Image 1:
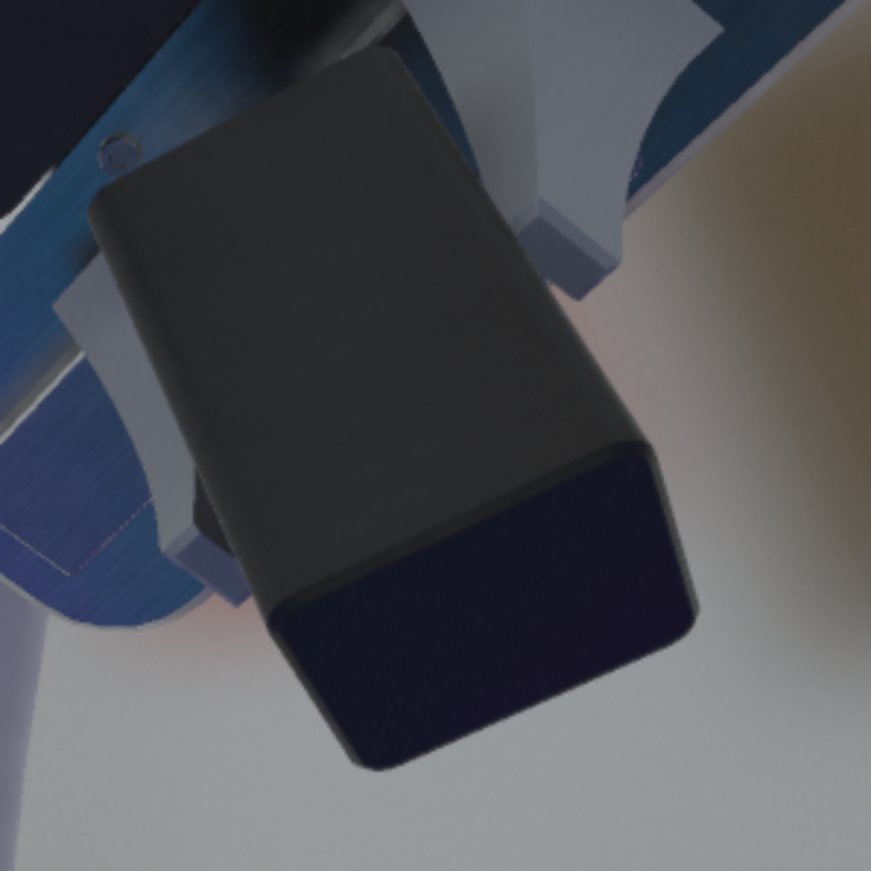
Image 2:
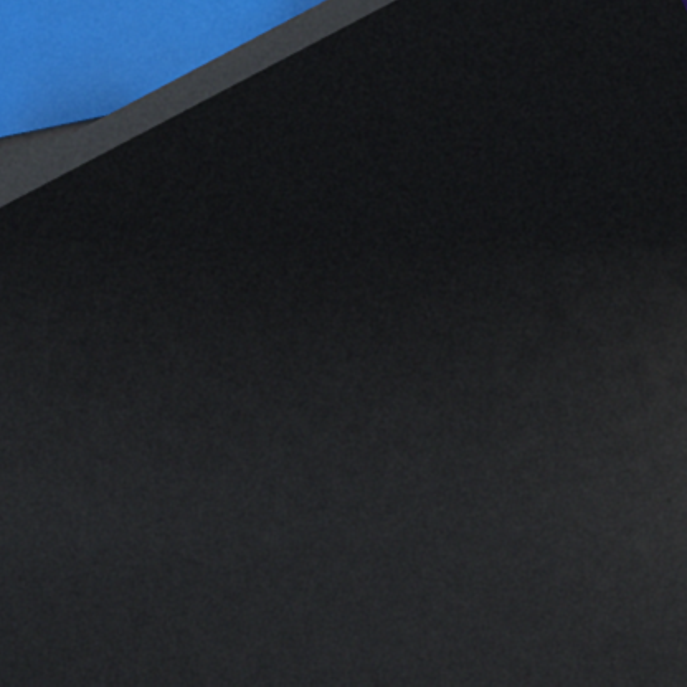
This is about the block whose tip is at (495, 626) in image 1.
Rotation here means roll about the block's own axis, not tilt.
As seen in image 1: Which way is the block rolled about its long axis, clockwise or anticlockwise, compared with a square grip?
Clockwise
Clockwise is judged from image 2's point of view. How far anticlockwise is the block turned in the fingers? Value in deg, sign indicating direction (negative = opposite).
27
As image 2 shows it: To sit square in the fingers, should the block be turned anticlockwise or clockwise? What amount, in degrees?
Clockwise, 27 degrees
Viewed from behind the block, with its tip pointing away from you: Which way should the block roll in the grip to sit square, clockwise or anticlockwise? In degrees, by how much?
Clockwise, 27 degrees
